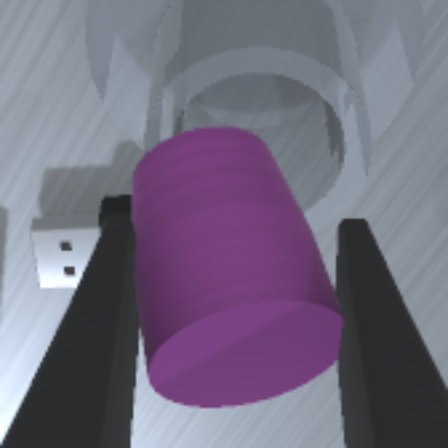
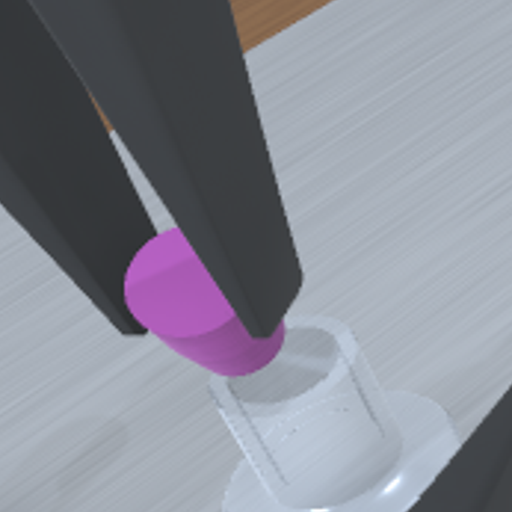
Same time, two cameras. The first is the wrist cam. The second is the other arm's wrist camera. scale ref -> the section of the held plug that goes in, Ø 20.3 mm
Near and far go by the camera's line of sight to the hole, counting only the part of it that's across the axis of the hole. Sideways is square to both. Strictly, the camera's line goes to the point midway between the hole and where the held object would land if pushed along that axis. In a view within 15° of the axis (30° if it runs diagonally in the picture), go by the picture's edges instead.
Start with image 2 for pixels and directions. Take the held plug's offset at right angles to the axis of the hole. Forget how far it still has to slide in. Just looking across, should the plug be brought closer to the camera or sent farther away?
closer

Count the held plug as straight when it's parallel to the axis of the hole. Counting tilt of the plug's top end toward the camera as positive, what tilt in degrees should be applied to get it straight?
-25°

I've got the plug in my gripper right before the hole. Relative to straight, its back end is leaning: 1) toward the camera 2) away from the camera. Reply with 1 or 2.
1
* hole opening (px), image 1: (257, 151)
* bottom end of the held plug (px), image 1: (202, 172)
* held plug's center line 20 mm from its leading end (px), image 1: (239, 319)
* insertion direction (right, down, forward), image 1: [0.00, -0.53, 0.85]
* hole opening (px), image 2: (283, 364)
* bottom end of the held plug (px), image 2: (239, 335)
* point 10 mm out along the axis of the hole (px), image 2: (261, 325)
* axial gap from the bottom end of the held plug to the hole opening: 6.5 mm
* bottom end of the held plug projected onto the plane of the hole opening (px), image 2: (253, 360)
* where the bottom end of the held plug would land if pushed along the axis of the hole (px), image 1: (203, 144)

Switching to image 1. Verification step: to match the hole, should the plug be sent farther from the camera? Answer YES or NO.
YES

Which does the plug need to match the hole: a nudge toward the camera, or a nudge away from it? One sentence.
It needs a nudge away from the camera.
